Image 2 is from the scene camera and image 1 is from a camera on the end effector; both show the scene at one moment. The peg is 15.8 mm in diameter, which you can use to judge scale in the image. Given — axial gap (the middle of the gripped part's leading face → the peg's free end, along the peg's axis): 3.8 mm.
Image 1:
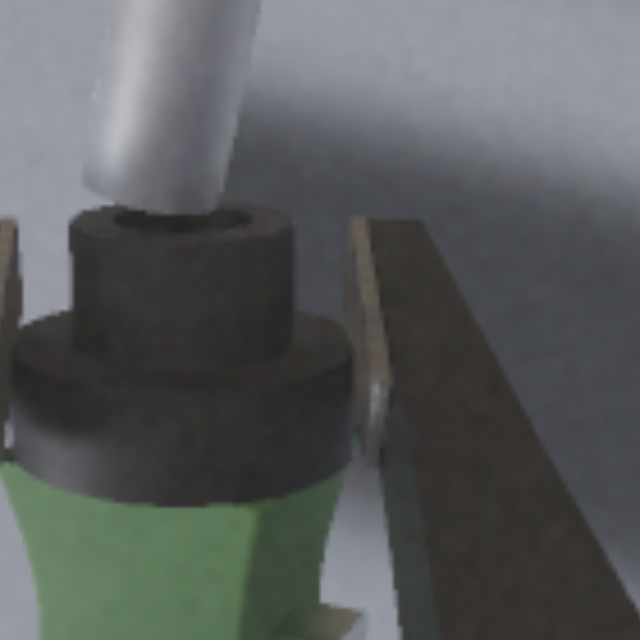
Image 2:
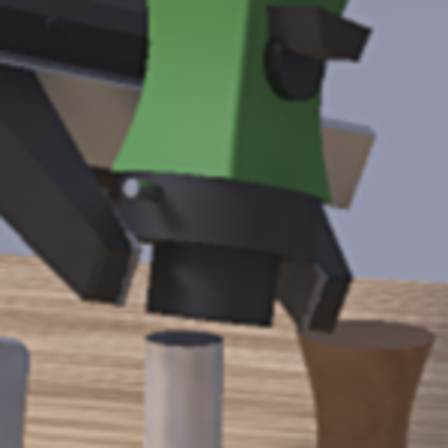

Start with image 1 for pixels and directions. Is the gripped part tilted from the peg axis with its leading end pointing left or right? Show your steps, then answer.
Leading end at (182, 218)
50 mm back along its center line: (182, 618)
If it were straight, that would be at (110, 578)
The difference has a component of 76.3 px right
At about 8.02 px/mm, that's 76.3 / 8.02 = 9.5 mm
Its rear end leans asin(9.5 / 50) = 11° that way, so its leading end points left
Answer: left
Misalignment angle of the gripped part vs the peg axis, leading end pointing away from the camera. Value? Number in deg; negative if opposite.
+9
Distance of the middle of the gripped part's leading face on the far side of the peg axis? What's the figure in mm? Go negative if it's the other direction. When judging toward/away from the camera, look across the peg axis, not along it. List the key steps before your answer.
Image 1: leading end at (182, 218), peg at (150, 187)
Image 2: leading end at (208, 321), peg at (184, 338)
Let g be the gap along the axis, d the offset away from image 1's camera, and s the offset to the right in image 1
s ≈ 4.2 mm
In image 1 it looks 2.8 mm out along the axis: 0.95 g - 0.32 d = 2.8
In image 2 it looks 4.8 mm across the axis (right is positive): 0.44 d + 0.9 s = 4.8
Solving: g = 3.7 mm, d = 2.3 mm
Answer: +2.3
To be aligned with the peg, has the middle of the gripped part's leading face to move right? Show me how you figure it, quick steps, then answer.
Leading end at (182, 218), peg at (150, 187)
Gap along the axis ≈ 3.8 mm
Pushed straight on, it lands at (188, 187)
Its miss has a component of 37.2 px right
Scale that way ≈ 8.97 px/mm
Offset = 37.2 / 8.97 = 4.1 mm
Answer: no
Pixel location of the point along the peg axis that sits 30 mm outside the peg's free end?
(106, 422)
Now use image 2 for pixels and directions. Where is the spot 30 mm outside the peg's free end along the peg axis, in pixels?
(185, 188)
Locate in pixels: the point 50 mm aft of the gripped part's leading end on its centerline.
(237, 71)
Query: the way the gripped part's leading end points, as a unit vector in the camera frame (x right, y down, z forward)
[-0.12, 0.99, 0.05]
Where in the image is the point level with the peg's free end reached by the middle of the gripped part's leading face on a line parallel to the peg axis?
(208, 339)
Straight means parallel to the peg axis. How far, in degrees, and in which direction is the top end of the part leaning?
6° to the right
